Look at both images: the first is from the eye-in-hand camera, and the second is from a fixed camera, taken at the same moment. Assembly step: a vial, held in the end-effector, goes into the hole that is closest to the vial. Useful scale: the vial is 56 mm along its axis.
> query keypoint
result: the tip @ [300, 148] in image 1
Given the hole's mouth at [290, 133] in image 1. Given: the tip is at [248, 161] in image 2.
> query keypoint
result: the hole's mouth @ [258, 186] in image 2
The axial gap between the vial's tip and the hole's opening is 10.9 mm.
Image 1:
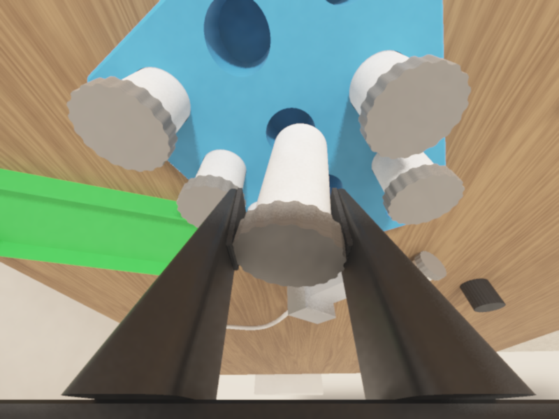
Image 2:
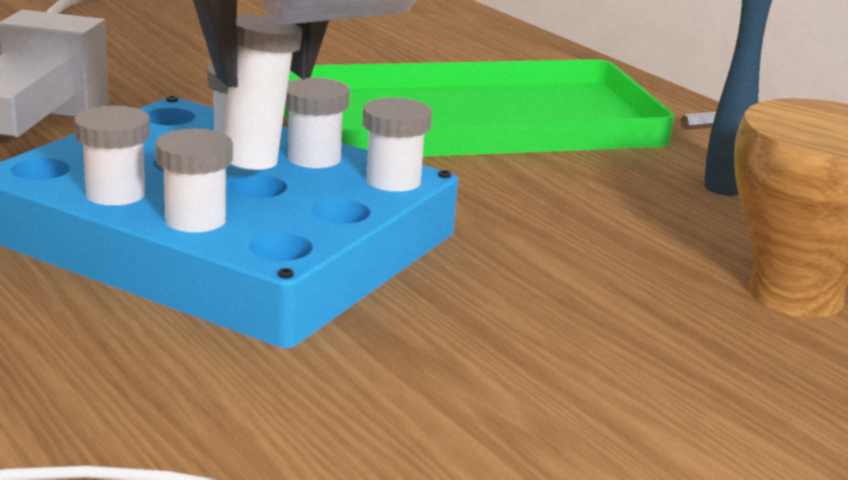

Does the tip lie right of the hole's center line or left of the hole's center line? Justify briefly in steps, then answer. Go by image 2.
Tip at [248, 161], hole at [258, 186]
Gap along the axis ≈ 10.9 mm
Pushed straight in, it lands at [248, 186]
Its miss has a component of 10.2 px left
Scale that way ≈ 2.51 px/mm
Offset = 10.2 / 2.51 = 4.1 mm
Final answer: Left

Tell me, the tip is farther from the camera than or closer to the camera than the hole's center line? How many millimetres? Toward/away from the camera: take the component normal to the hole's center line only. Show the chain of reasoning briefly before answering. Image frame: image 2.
Image 2: tip at [248, 161], hole at [258, 186]
Image 1: tip at [300, 148], hole at [290, 133]
Let g be the gap along the axis, d the offset away from image 2's camera, and s the offset to the right in image 2
s ≈ -4.1 mm
In image 2 it looks 10.0 mm out along the axis: 0.92 g + 0.4 d = 10.0
In image 1 it looks 6.5 mm out along the axis: 0.43 g + 0.78 d - 0.45 s = 6.5
Solving: g = 10.9 mm, d = 0.0 mm
Final answer: 0.0 mm

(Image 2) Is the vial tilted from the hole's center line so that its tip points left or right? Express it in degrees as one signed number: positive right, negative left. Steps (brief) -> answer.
Tip at [248, 161]
50 mm back along its center line: [264, 38]
If it were straight, that would be at [248, 39]
The difference has a component of 15.5 px right
At about 2.64 px/mm, that's 15.5 / 2.64 = 5.9 mm
Its rear end leans asin(5.9 / 50) = 7° that way, so its tip points left
Final answer: -7

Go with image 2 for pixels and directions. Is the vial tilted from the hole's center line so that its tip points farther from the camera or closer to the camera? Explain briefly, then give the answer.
If it were straight, the vial would be seen about 68° from end-on
It's seen about 71° from end-on
Its rear end leans 71 - 68 = 3° farther from the camera, so its tip points closer to the camera
Final answer: Closer
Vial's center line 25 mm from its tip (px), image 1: [296, 184]
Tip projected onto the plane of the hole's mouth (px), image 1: [298, 136]

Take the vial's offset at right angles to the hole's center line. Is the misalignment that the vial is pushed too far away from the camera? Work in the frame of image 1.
Yes

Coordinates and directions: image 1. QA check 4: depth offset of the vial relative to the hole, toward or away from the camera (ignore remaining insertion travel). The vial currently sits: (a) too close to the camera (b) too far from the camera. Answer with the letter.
b
